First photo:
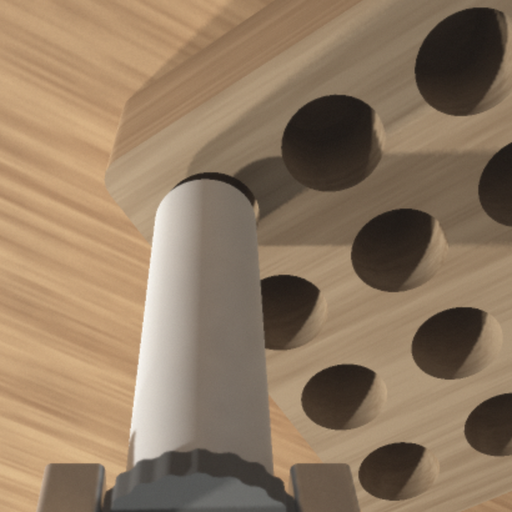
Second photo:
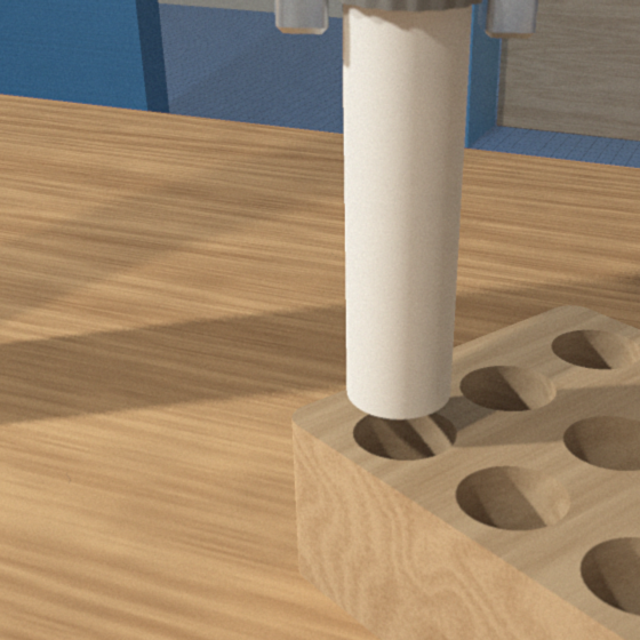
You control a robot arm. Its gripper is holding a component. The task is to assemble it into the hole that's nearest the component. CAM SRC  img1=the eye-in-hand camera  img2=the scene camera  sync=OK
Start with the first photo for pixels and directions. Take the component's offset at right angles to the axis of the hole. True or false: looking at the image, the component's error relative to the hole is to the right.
False

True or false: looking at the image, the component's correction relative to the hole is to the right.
True

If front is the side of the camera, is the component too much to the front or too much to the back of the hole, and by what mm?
Too much to the front, 3.7 mm.

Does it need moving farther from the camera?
Yes.

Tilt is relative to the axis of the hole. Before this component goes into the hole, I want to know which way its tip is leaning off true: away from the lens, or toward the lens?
Toward the lens

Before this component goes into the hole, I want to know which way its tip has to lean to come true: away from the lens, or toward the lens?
Away from the lens
